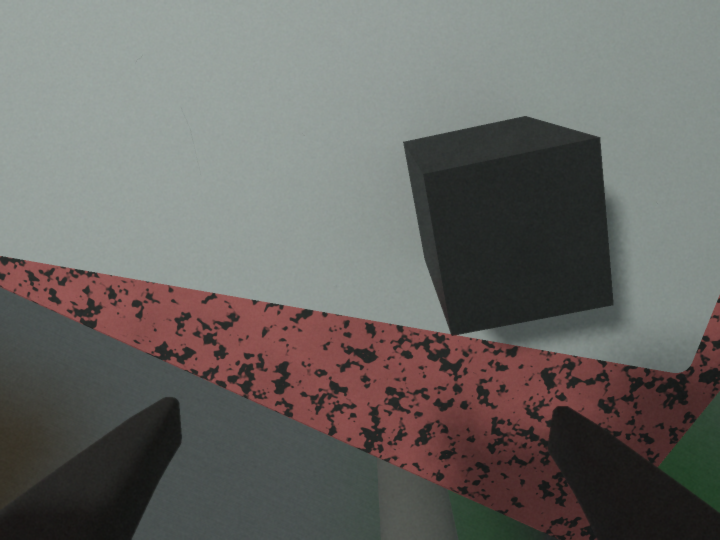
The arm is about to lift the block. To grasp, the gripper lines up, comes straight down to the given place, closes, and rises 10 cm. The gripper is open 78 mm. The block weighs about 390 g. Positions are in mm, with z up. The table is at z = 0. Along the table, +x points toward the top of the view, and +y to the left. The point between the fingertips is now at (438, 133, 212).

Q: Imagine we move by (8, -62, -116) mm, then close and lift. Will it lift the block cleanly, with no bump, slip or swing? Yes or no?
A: Yes
